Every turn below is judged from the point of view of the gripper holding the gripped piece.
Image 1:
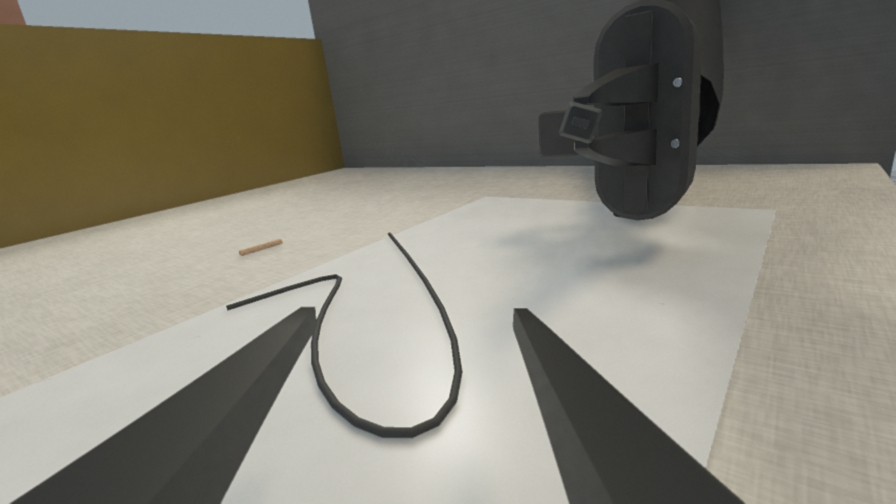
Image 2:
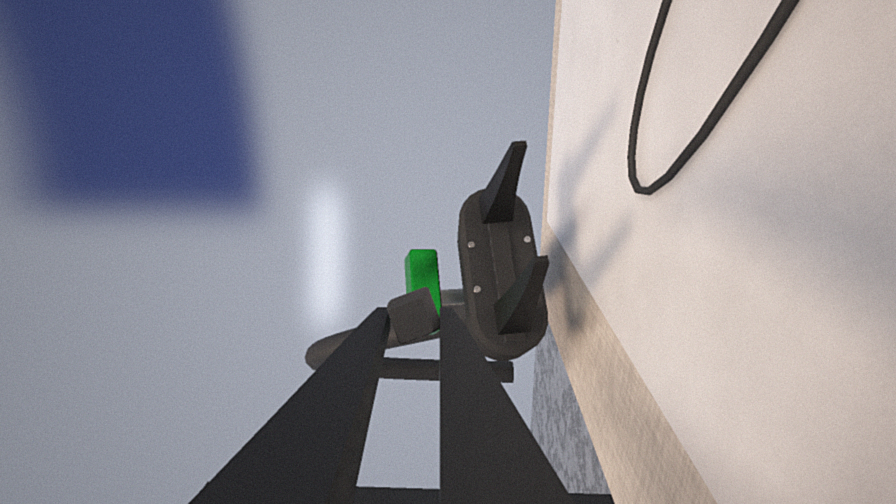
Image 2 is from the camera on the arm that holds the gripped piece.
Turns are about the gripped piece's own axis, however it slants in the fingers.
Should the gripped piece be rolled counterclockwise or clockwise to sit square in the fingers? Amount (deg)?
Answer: Clockwise, 20.8°
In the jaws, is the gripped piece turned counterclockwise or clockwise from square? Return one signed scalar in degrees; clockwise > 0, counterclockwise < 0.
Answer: -20.8
